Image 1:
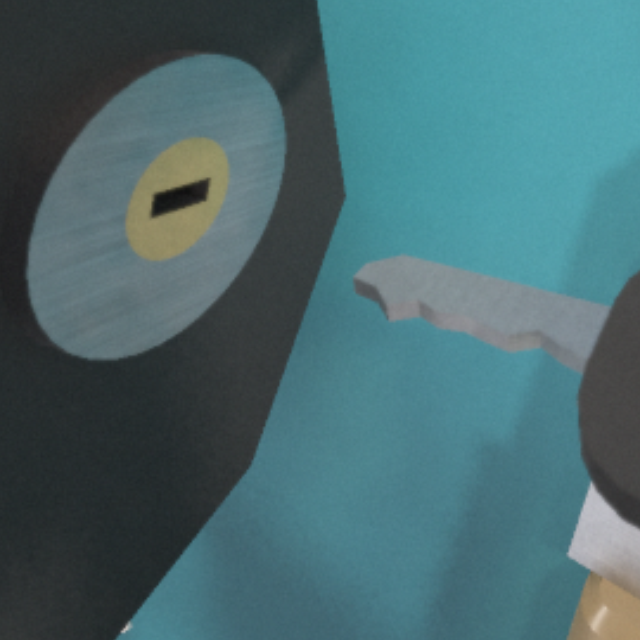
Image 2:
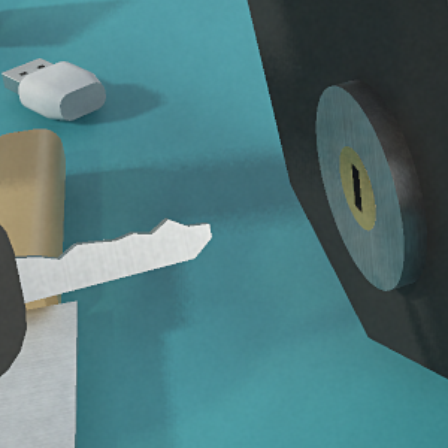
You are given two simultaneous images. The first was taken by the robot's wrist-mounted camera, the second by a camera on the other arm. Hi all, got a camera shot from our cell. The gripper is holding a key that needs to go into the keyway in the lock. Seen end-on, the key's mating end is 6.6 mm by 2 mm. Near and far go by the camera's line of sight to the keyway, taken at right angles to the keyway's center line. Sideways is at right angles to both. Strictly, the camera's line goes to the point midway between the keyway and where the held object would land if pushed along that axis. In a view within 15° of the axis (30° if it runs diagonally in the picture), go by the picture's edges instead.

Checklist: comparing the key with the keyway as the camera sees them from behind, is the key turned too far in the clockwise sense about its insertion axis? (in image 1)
No
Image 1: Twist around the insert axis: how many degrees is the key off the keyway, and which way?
21°, counterclockwise
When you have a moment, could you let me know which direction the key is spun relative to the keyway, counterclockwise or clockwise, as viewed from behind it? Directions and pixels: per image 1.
Counterclockwise
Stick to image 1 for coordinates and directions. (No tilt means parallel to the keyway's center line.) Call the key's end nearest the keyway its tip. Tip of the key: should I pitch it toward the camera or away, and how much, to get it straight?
Toward, 2°
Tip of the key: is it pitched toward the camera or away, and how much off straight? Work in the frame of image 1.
Away, 2°
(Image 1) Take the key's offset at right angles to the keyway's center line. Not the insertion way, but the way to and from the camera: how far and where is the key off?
5.0 mm too far from the camera
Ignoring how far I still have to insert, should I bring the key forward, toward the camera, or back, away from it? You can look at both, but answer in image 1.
I should bring it forward.
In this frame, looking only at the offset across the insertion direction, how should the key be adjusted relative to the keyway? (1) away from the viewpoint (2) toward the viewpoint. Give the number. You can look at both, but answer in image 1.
2
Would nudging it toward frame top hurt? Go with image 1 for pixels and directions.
No
